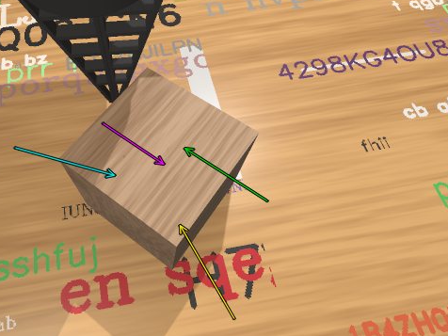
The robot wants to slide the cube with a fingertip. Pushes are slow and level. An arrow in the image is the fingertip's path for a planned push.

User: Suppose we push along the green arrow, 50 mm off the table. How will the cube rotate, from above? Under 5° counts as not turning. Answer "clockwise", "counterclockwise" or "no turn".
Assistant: counterclockwise
